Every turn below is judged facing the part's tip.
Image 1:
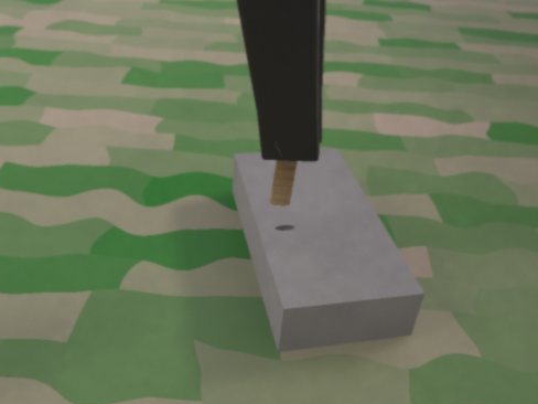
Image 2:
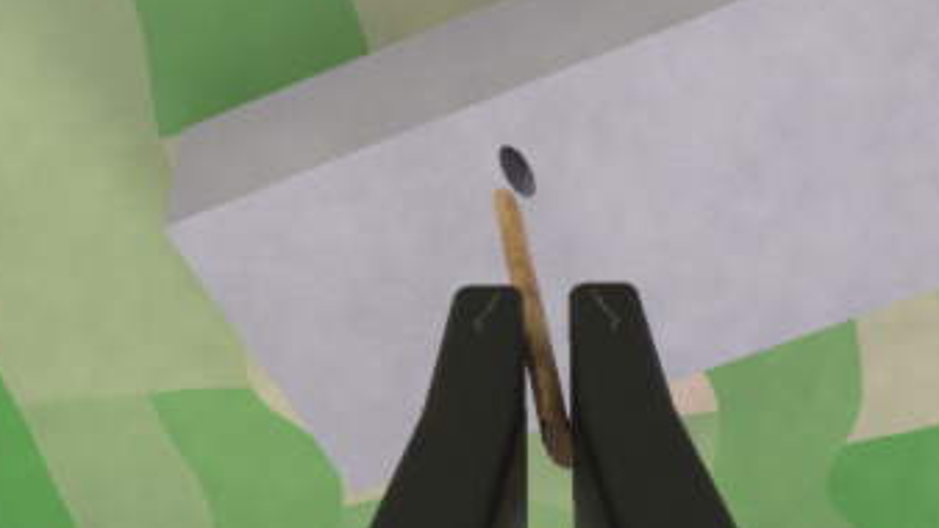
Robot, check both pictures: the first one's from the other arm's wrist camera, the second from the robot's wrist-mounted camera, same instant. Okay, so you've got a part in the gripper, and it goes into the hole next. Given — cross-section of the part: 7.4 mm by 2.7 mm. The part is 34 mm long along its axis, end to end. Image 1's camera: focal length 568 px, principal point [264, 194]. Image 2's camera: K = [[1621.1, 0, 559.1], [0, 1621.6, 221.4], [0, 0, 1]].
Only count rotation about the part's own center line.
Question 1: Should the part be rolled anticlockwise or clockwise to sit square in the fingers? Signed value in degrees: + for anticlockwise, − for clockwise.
14
